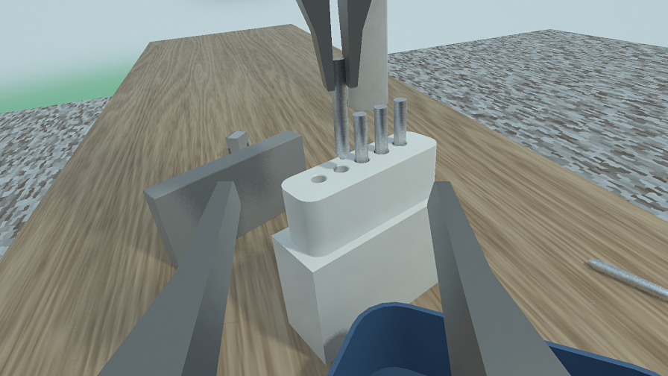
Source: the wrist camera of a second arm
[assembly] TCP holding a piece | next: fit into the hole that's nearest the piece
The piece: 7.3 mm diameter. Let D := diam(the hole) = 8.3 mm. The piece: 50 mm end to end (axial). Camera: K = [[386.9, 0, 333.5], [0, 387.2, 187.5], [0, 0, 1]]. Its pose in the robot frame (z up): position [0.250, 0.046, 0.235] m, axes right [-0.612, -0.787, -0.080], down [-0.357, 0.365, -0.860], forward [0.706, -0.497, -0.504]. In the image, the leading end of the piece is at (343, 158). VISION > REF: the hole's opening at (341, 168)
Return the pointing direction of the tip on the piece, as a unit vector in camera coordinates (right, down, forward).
[0.07, 0.89, 0.45]
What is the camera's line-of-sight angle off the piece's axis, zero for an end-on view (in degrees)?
68
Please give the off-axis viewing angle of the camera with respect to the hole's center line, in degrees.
62
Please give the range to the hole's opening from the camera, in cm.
20.6 cm
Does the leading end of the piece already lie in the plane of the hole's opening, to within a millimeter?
No
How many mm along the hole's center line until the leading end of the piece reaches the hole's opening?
6.6 mm
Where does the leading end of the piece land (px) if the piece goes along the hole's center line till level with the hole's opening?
(343, 169)
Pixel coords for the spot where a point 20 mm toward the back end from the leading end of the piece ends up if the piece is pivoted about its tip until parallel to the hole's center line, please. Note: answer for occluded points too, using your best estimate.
(340, 122)
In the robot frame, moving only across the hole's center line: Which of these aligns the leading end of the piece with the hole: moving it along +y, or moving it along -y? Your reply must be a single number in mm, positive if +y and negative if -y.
+0.3
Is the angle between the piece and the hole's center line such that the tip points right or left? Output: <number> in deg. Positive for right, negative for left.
-1
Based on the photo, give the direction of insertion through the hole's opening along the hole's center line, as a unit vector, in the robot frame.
[0.00, 0.00, -1.00]
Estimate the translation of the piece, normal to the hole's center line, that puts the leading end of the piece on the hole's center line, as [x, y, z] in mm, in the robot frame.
[2.1, 0.3, 0.0]
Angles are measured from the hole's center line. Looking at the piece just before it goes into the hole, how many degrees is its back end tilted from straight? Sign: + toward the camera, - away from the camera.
-4°
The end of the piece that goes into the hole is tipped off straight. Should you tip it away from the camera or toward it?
away
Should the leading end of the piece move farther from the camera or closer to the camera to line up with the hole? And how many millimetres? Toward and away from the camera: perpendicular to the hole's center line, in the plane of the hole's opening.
1.5 mm farther
